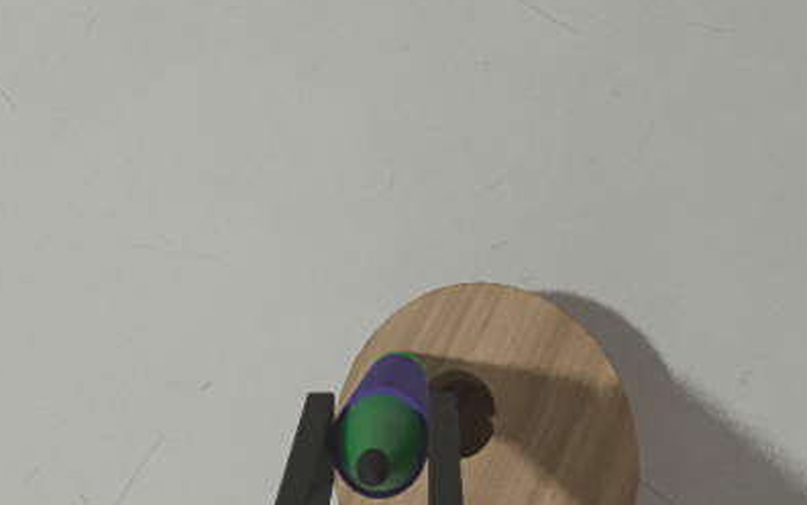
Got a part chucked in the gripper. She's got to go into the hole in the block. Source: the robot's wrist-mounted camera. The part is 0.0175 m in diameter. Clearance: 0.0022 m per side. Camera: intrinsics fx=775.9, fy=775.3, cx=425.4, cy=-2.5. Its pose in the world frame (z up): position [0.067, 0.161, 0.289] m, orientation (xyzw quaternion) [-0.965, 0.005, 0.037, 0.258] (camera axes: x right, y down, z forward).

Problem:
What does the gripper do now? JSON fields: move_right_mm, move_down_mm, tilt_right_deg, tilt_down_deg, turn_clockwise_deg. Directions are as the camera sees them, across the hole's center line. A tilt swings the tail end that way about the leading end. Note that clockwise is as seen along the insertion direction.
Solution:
{"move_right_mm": 16.4, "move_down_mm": 7.0, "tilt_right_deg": -4, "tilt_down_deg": -10, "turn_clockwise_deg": 0}
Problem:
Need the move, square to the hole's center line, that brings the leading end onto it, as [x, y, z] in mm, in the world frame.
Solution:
[16.5, -6.8, 0.0]
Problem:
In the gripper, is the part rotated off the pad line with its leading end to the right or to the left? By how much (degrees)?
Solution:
0°
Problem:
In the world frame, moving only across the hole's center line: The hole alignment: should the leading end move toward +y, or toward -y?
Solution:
-y
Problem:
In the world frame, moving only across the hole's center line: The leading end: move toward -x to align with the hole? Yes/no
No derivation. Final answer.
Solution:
No
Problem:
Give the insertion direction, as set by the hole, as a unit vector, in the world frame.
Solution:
[0.00, 0.00, -1.00]
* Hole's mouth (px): [456, 413]
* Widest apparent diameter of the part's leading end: 62 px
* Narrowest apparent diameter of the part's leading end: 55 px
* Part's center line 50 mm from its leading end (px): [388, 412]
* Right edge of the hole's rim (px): [496, 413]
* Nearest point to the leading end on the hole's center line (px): [456, 413]
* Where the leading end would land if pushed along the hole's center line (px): [397, 385]
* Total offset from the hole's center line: 17.9 mm
